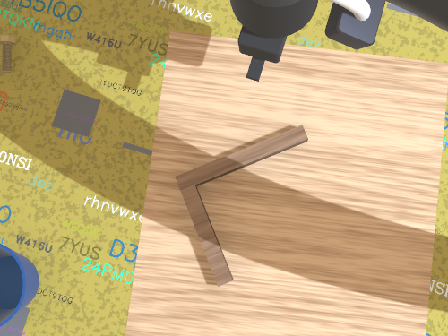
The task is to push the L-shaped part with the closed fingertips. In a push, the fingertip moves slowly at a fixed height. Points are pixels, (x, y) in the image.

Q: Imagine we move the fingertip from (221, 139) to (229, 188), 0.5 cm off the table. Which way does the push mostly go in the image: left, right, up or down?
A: down

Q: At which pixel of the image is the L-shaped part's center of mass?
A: (227, 191)

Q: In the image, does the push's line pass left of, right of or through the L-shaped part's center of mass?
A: Through it

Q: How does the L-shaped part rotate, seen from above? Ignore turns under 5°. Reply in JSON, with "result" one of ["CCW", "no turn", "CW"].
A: {"result": "no turn"}
